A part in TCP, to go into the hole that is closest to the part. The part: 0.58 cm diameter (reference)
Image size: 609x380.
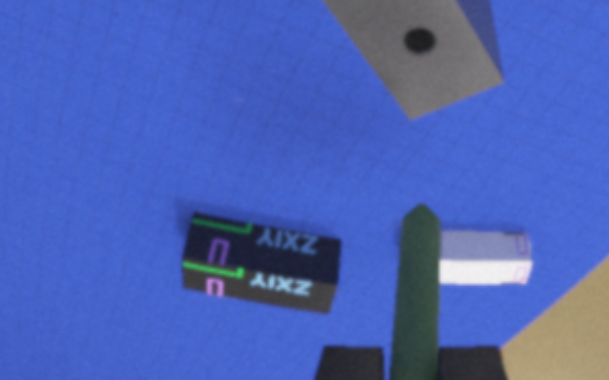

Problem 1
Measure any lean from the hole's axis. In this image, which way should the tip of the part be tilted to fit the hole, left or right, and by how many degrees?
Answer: Left, 2 degrees

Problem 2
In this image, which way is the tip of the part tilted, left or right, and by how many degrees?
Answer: Right, 2 degrees

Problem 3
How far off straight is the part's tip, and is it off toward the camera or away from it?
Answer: 8°, away from the camera
